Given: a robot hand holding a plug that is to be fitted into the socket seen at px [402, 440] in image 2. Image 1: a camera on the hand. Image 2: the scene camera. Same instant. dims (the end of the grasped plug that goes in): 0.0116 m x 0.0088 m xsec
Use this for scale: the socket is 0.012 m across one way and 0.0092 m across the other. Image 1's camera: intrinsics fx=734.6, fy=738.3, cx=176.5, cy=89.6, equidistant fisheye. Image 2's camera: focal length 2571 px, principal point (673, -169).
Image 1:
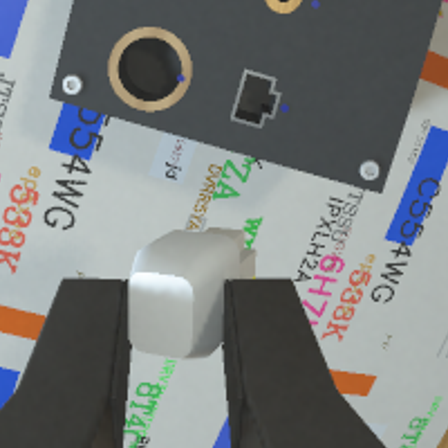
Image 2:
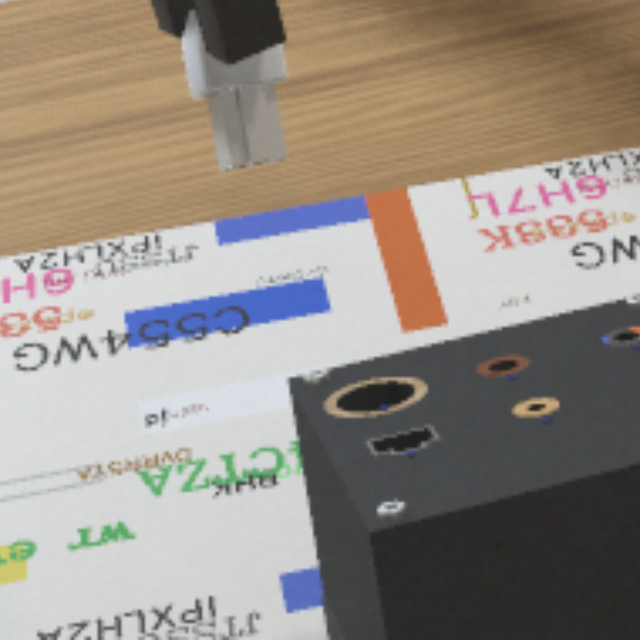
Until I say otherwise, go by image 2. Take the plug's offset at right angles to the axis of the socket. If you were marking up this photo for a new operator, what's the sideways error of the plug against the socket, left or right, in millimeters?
Left, 20 mm

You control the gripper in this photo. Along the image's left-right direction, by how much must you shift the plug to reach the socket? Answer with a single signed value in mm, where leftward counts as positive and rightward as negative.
-20 mm

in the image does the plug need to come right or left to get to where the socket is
right

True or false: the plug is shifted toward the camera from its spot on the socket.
True

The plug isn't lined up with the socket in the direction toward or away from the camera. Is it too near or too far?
Too near

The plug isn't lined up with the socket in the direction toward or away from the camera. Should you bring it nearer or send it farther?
Farther

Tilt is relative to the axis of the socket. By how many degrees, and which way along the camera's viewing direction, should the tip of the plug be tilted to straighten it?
17° away from the camera

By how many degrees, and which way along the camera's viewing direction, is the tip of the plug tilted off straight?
17° toward the camera
